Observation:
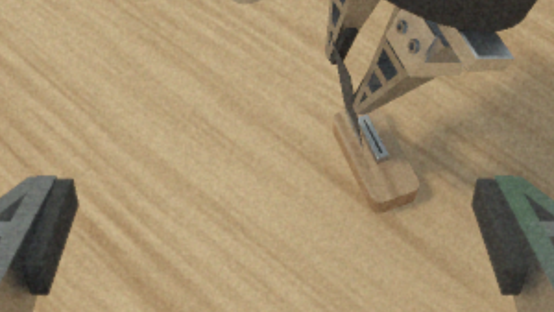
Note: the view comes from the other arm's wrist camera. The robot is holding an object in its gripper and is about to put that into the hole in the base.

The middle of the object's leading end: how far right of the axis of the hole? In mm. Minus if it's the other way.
-7
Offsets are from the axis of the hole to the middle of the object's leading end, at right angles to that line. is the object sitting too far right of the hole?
no
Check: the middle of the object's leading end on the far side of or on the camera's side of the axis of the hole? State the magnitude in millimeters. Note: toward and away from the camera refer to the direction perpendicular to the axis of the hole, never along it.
Camera's side, 4 mm
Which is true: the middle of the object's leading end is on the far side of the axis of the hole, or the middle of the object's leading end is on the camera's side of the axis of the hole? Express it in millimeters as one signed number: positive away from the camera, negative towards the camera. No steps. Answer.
-4
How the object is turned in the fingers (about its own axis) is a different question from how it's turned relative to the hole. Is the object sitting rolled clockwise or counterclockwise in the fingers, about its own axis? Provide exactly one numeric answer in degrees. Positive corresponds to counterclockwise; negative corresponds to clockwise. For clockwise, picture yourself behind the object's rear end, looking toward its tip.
-2
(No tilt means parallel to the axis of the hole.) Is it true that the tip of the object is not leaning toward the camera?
Yes
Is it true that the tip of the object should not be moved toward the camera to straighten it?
No
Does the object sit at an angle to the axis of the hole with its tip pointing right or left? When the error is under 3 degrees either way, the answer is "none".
Right
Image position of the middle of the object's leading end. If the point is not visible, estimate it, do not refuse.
[354, 133]
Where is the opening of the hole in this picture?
[372, 135]
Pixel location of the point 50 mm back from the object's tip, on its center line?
[341, 61]
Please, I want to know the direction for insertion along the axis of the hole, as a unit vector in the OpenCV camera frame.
[0.04, 0.50, 0.86]
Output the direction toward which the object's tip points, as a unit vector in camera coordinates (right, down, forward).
[0.19, 0.44, 0.88]
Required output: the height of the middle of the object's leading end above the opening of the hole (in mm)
6 mm
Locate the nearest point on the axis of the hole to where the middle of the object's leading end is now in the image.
[373, 128]
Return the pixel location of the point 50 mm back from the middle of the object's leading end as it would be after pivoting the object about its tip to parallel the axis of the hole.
[361, 52]
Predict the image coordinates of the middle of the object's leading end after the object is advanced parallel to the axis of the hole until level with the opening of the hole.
[354, 140]
